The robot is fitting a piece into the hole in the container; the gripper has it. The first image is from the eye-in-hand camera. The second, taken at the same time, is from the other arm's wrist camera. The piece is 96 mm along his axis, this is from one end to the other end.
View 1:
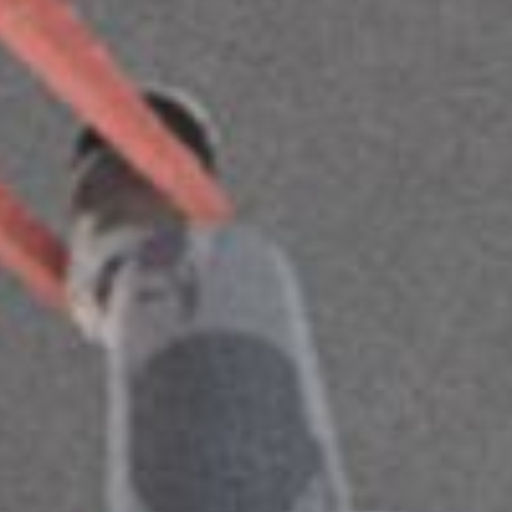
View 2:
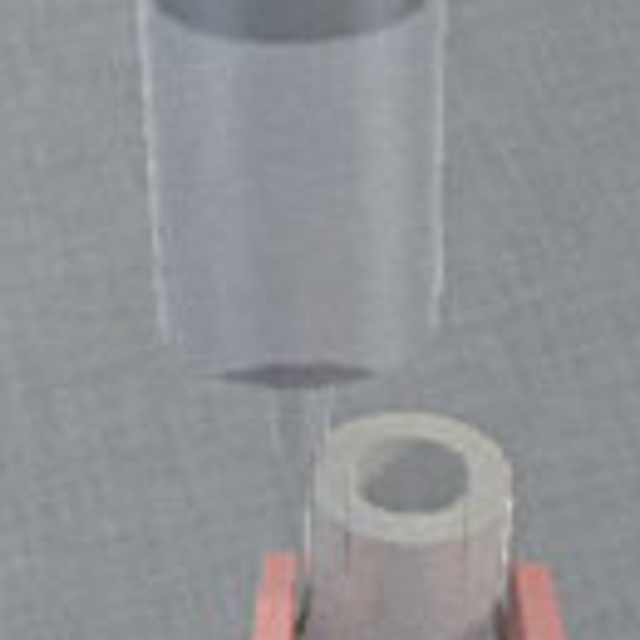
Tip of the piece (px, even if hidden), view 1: (200, 261)
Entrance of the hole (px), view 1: (133, 290)
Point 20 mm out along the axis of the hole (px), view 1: (127, 374)
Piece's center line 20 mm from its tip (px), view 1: (209, 342)
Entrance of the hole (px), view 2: (410, 474)
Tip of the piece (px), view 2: (301, 450)
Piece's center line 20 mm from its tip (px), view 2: (296, 203)
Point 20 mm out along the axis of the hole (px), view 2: (424, 230)
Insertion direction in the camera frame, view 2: [-0.03, 0.88, 0.48]
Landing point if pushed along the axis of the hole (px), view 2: (301, 453)
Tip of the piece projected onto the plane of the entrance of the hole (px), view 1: (200, 260)
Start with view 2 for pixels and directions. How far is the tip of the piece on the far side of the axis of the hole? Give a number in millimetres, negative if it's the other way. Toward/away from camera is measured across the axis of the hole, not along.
1.9
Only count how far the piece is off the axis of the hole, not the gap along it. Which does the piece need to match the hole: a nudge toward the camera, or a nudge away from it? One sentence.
It needs a nudge toward the camera.
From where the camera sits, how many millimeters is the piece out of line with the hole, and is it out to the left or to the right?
7.7 mm, to the left
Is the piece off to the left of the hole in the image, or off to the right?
It's off to the left.
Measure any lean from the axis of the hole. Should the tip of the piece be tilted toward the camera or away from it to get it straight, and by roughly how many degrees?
Away from the camera, 2°
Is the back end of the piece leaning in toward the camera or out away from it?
away
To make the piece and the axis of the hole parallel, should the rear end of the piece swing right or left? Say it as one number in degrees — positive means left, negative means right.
-2
